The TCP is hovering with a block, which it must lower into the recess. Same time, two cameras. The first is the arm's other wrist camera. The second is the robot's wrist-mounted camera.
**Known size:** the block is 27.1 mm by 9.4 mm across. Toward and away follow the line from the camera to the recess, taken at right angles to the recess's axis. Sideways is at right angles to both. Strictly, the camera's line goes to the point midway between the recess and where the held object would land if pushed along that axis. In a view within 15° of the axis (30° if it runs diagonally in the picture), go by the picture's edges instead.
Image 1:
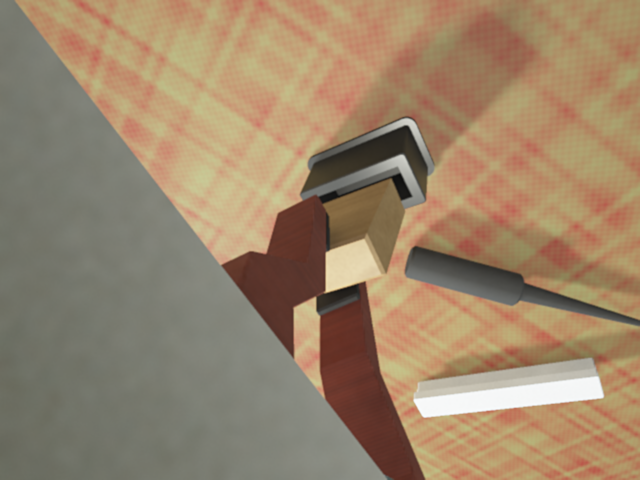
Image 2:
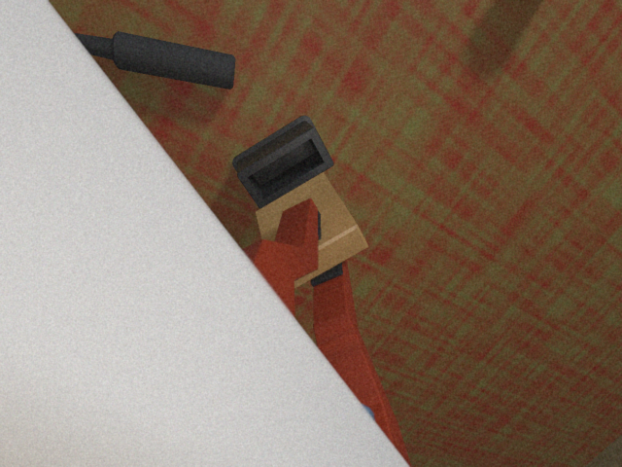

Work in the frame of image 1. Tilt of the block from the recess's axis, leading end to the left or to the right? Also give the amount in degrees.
6° right
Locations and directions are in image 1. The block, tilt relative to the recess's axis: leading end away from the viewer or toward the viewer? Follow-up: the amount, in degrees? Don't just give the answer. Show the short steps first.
If it were straight, the block would be seen about 34° from end-on
It's seen about 25° from end-on
Its rear end leans 34 - 25 = 9° toward the viewer, so its leading end points away from the viewer
Final answer: 9° away
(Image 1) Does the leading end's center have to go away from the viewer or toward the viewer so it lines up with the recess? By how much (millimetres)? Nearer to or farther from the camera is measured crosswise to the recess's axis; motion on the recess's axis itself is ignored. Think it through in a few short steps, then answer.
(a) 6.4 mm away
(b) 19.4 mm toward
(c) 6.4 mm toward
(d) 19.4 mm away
Image 1: leading end at (350, 211), recess at (361, 197)
Image 2: leading end at (295, 200), recess at (286, 169)
Let g be the gap along the axis, d the offset away from image 1's camera, and s the offset to the right in image 1
s ≈ -1.8 mm
In image 1 it looks 4.1 mm out along the axis: 0.53 g + 0.85 d + 0.01 s = 4.1
In image 2 it looks 11.0 mm out along the axis: 0.27 g - 0.8 d - 0.53 s = 11.0
Solving: g = 18.1 mm, d = -6.4 mm
Final answer: a
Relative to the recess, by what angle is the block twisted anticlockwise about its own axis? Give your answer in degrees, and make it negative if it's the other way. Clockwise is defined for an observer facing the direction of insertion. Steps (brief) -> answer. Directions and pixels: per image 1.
Across its leading end, its midline runs from (344, 198) to (357, 224)
Matched to the recess, that would run from (344, 198) to (357, 224)
So it's rolled about 0°
Final answer: 0
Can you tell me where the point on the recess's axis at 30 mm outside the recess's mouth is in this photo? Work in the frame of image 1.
(345, 259)
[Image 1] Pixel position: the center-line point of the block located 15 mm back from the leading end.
(337, 235)
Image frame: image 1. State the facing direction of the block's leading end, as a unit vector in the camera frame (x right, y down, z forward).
[0.26, -0.44, 0.86]
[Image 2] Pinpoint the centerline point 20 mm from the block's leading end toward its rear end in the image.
(308, 232)
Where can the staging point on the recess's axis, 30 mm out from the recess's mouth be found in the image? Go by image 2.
(298, 193)
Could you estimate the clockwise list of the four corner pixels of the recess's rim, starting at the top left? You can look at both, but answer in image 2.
(247, 177), (311, 138), (324, 162), (262, 199)
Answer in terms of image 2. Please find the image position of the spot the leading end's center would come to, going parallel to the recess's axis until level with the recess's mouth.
(288, 186)
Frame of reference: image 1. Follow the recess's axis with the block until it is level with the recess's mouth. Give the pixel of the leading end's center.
(360, 178)
